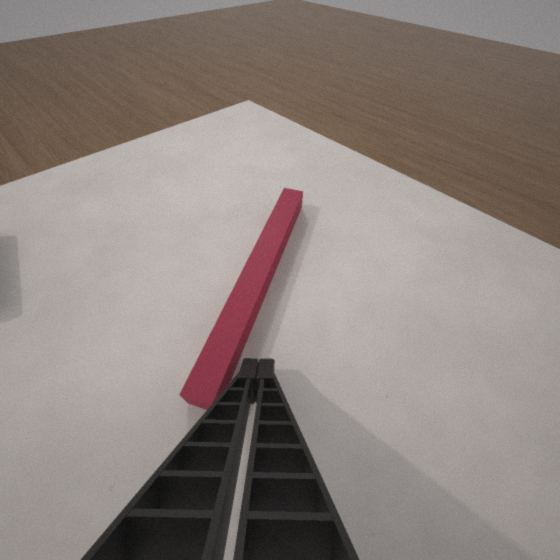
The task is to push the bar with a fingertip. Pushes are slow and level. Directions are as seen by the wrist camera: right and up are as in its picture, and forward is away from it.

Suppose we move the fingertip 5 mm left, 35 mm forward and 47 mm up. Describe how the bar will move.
It slides, and turns clockwise by about 10° (seen from above).
